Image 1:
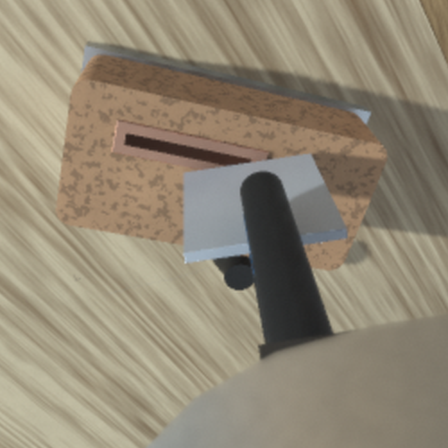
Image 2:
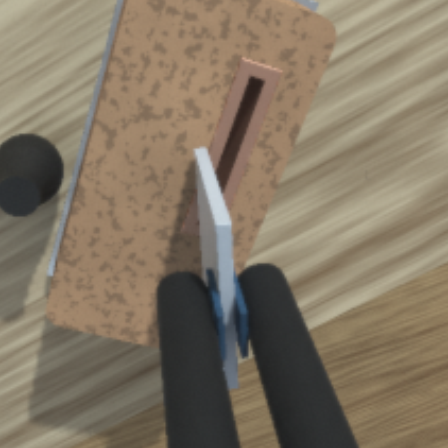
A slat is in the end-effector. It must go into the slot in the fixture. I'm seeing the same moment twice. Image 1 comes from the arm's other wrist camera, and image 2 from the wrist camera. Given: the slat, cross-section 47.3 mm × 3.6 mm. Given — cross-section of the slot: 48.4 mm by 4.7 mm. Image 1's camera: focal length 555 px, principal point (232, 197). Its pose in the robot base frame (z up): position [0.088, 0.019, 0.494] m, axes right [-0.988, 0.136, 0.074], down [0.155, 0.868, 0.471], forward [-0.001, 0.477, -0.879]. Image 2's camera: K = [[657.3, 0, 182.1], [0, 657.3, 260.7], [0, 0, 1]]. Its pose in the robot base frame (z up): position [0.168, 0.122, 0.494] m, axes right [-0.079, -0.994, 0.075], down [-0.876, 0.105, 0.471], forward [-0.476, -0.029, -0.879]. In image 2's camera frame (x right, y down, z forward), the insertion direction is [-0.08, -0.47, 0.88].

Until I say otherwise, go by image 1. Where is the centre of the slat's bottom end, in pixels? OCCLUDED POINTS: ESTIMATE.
(247, 167)
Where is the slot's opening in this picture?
(191, 152)
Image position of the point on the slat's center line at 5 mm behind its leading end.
(249, 172)
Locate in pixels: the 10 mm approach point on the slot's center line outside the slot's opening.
(191, 164)
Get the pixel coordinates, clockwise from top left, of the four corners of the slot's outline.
(126, 133), (256, 160), (252, 171), (124, 145)
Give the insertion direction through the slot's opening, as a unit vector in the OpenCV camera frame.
[-0.07, -0.47, 0.88]
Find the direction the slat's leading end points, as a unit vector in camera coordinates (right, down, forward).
[-0.07, -0.47, 0.88]
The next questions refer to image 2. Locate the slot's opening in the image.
(229, 156)
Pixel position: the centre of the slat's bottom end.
(204, 220)
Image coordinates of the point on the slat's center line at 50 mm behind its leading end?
(226, 304)
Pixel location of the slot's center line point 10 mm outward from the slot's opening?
(233, 167)
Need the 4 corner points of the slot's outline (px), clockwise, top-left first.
(250, 75), (265, 80), (210, 228), (196, 224)
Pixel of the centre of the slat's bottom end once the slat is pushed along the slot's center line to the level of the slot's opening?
(204, 218)
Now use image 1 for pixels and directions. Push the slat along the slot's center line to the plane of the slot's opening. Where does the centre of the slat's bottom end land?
(247, 165)
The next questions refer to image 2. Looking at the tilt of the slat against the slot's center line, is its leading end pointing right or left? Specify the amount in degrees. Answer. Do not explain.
0.0°
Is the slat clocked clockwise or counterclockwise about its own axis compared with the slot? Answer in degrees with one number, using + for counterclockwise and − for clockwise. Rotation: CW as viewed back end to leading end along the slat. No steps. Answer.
22.1
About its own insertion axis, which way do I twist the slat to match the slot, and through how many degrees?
Clockwise, through 22.1 degrees.
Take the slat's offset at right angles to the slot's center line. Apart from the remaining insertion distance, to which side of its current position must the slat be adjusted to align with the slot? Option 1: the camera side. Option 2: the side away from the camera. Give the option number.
1
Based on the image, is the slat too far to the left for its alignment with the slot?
Yes
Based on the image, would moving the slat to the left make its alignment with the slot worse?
Yes
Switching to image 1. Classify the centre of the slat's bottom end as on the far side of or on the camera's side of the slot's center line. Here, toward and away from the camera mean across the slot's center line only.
far side
